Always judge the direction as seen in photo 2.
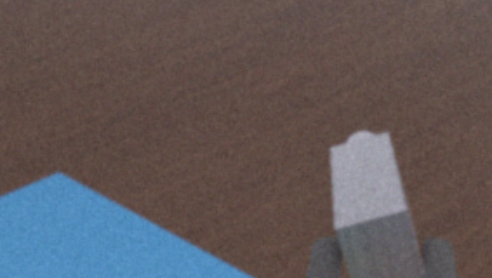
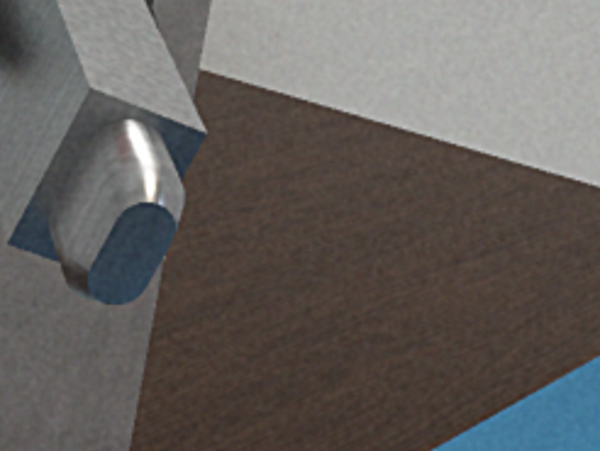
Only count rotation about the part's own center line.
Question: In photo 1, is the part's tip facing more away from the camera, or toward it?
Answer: Away
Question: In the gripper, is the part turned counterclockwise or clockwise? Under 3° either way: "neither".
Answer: Clockwise
